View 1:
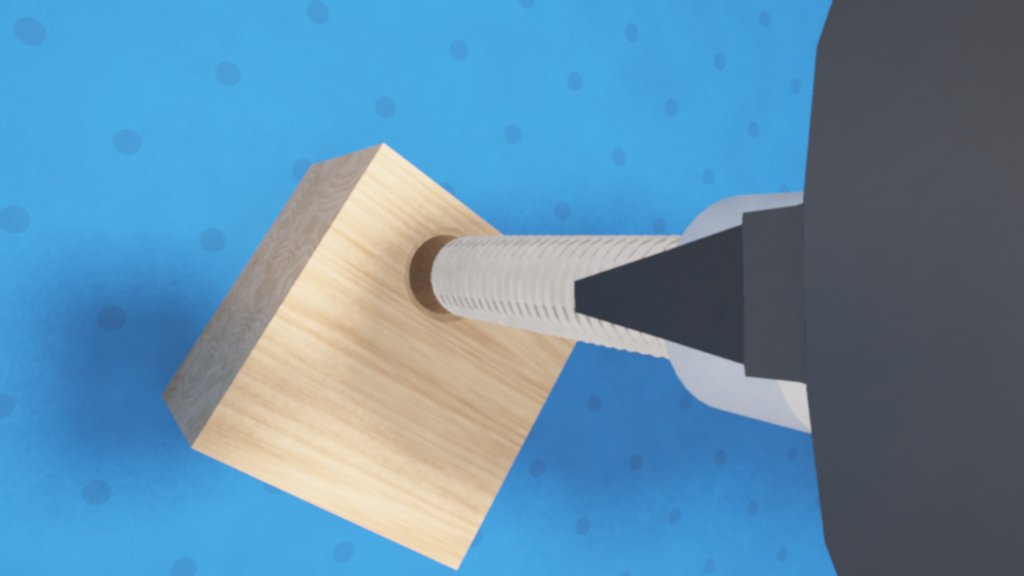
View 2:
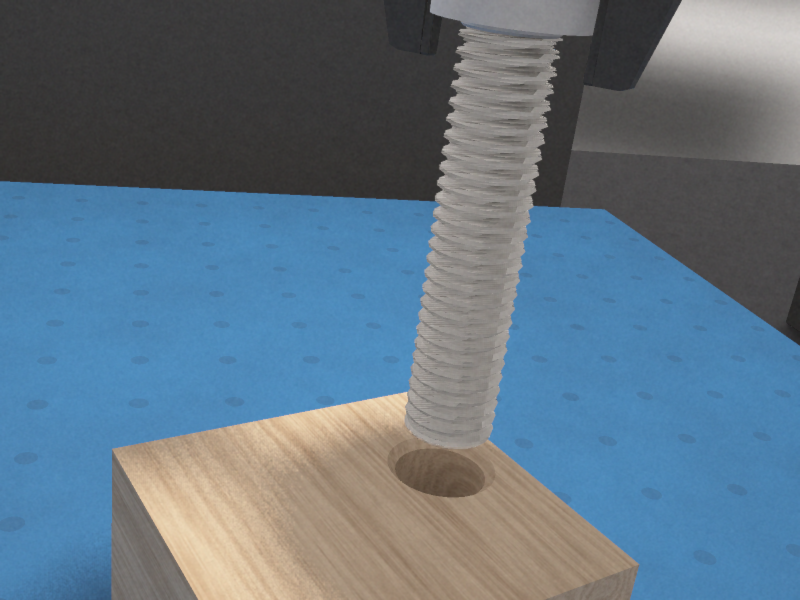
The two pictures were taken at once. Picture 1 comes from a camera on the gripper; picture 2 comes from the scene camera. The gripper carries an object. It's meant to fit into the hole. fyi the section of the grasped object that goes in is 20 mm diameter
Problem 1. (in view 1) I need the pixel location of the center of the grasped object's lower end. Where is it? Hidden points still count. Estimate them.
[466, 276]
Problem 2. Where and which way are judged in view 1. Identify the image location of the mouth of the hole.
[449, 274]
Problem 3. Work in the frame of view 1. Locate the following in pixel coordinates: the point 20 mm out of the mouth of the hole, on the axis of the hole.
[486, 278]
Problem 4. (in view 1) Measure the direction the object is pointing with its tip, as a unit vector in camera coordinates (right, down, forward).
[-0.51, -0.06, 0.86]
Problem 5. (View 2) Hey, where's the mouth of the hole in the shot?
[441, 465]
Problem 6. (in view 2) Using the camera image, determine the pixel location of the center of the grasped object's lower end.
[447, 427]
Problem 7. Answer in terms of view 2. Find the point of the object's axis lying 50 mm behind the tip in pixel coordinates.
[482, 211]
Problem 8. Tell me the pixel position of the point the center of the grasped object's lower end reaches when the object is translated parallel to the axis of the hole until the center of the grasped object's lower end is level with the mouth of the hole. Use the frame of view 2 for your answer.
[441, 465]
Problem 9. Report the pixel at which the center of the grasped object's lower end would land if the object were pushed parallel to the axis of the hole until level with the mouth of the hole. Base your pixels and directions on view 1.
[448, 274]
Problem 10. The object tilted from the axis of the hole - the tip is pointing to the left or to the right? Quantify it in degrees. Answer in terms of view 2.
0 degrees
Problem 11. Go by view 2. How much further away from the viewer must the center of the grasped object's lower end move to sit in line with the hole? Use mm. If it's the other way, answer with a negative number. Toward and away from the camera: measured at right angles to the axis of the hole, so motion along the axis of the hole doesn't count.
0
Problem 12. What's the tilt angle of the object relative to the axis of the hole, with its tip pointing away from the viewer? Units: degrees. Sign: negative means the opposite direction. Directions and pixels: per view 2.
0
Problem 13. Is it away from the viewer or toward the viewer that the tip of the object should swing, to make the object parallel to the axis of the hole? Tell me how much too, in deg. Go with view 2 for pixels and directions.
0 degrees
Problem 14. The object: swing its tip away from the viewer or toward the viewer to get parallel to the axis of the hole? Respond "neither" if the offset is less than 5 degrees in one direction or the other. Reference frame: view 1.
neither
